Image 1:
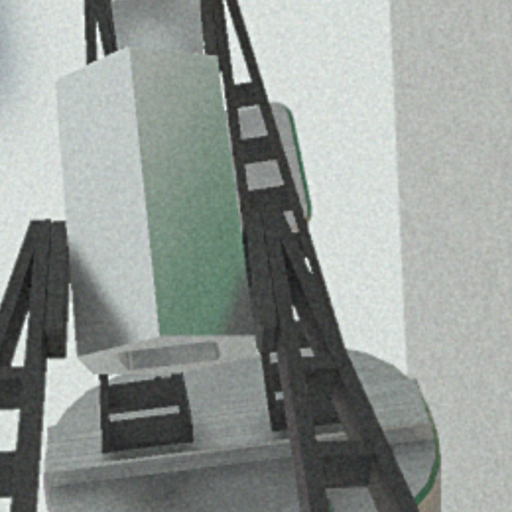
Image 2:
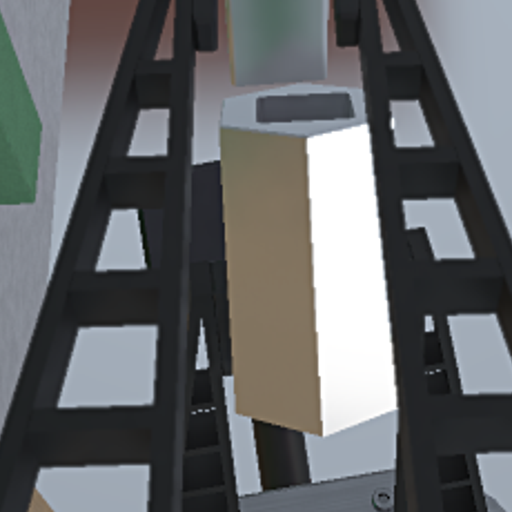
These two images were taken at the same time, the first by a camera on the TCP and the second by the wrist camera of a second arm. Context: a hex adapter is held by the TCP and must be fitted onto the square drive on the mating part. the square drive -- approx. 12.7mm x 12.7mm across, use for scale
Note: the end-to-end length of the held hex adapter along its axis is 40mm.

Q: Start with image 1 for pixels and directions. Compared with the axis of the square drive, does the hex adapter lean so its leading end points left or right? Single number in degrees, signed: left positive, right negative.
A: 2

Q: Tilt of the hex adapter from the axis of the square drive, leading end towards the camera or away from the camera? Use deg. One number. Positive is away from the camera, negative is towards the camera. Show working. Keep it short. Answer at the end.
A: Leading end at [141, 87]
30 mm back along its center line: [162, 286]
If it were straight, that would be at [147, 215]
The difference has a component of 96.2 px away from the camera
At about 5.94 px/mm, that's 96.2 / 5.94 = 16.2 mm
Its back end leans asin(16.2 / 30) = 33° that way, so its leading end points towards the camera
So: -33

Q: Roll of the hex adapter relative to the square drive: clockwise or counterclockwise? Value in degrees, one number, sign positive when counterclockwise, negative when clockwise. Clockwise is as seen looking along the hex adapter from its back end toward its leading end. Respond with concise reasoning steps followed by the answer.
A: Across its leading end, its midline runs from [64, 99] to [219, 75]
Matched to the square drive, that would run from [63, 97] to [219, 77]
So it's rolled about 3° counterclockwise
So: 3

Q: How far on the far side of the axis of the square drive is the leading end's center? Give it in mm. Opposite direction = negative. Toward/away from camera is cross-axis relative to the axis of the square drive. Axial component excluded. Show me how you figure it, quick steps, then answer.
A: Image 1: leading end at [141, 87], square drive at [159, 34]
Image 2: leading end at [304, 107], square drive at [275, 48]
Let g be the gap along the axis, d the offset away from image 1's camera, and s the offset to the right in image 1
s ≈ -3.1 mm
In image 1 it looks 7.3 mm out along the axis: 0.47 g + 0.88 d + 0.02 s = 7.3
In image 2 it looks 8.0 mm out along the axis: 0.7 g + 0.71 d + 0.07 s = 8.0
Solving: g = 7.1 mm, d = 4.6 mm
So: 4.6

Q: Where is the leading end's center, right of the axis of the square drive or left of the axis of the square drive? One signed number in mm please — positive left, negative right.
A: 3.1

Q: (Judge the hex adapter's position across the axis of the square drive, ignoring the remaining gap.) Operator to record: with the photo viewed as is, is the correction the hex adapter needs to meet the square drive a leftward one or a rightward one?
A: Rightward
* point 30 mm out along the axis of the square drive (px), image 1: [168, 149]
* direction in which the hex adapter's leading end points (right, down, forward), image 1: [-0.09, -0.95, 0.31]
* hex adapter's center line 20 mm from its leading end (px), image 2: [311, 248]
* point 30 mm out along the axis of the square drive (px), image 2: [280, 188]
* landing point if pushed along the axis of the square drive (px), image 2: [303, 69]
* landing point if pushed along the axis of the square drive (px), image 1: [139, 62]
